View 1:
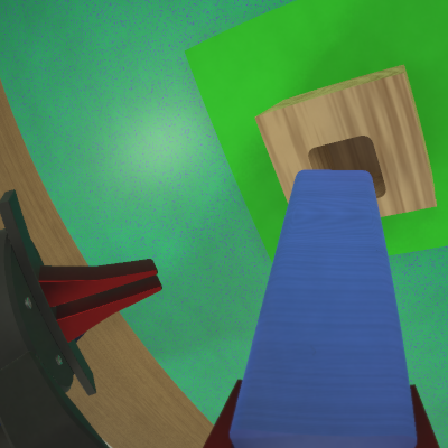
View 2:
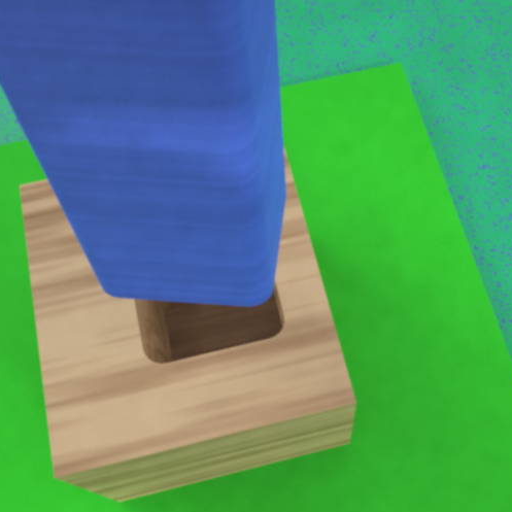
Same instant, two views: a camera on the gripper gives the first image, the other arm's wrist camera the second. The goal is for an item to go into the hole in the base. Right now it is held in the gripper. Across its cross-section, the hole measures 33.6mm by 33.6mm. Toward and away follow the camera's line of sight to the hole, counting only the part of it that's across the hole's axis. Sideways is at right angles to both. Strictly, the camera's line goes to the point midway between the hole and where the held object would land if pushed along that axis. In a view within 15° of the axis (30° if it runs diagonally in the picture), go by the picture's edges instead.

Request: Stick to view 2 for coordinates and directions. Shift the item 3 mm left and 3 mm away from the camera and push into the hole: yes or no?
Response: No. Swing the item's rear end 5 degrees left and 9 degrees toward the camera, pivoting on its tip. Roll it 19 degrees counterclockwise, as seen from its rear end. Then make that move, and slide it straight in.
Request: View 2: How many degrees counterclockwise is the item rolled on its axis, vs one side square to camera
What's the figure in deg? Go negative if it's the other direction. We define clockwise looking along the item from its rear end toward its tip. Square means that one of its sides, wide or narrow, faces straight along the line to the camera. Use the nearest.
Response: -20
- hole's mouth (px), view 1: (347, 172)
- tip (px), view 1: (333, 204)
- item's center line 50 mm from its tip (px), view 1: (331, 278)
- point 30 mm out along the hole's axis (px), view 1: (335, 199)
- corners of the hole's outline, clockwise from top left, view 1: (305, 149), (370, 133), (388, 196), (326, 208)
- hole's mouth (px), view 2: (204, 287)
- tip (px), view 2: (197, 234)
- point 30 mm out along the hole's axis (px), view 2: (175, 218)
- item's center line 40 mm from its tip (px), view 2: (150, 43)
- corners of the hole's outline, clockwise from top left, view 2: (124, 242), (257, 212), (288, 333), (146, 367)
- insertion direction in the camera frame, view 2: [0.00, 0.31, 0.95]
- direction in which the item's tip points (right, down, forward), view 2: [-0.01, 0.48, 0.87]
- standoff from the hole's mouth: 27 mm
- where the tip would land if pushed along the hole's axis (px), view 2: (220, 293)
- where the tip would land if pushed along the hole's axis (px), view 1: (344, 180)
